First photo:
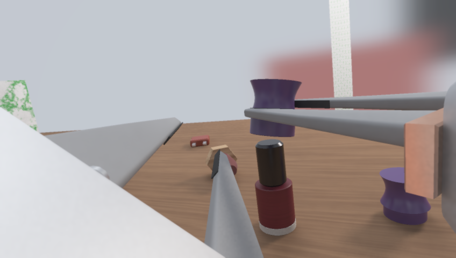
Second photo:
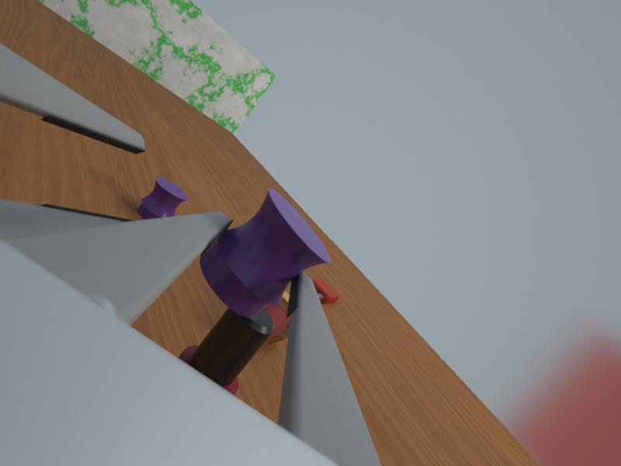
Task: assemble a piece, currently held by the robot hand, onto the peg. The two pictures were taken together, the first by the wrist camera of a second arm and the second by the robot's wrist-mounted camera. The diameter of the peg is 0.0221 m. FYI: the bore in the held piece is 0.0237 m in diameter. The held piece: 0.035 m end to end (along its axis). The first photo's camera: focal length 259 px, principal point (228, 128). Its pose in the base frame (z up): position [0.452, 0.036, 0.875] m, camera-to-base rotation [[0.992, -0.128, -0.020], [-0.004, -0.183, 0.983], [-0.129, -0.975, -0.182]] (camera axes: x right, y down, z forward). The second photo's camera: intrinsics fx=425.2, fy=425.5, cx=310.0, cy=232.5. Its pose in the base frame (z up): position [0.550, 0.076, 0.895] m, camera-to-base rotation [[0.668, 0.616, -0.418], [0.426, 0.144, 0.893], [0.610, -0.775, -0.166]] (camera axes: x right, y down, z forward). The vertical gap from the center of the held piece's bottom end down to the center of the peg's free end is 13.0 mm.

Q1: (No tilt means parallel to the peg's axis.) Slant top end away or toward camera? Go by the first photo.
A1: toward

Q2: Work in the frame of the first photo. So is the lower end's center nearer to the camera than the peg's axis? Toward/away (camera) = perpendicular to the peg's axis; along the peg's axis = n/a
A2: Yes

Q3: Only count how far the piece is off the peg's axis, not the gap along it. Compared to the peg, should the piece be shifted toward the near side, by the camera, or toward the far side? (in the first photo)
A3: Toward the far side, 31 mm.

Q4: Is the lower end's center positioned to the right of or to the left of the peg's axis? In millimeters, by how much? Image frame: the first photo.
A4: 3 mm right

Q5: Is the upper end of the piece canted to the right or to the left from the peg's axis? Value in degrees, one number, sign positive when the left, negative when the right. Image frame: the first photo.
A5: -9.8
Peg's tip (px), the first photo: (268, 142)
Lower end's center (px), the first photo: (271, 134)
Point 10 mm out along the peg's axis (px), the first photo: (267, 129)
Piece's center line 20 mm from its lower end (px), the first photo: (273, 104)
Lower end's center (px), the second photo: (228, 284)
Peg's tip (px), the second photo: (256, 312)
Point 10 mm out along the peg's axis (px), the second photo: (270, 295)
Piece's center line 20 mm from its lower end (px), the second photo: (269, 250)
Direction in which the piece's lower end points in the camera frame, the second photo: [-0.76, 0.63, 0.15]
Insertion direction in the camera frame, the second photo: [-0.61, 0.77, 0.17]
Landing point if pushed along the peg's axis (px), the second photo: (208, 311)
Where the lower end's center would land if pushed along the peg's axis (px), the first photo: (273, 153)
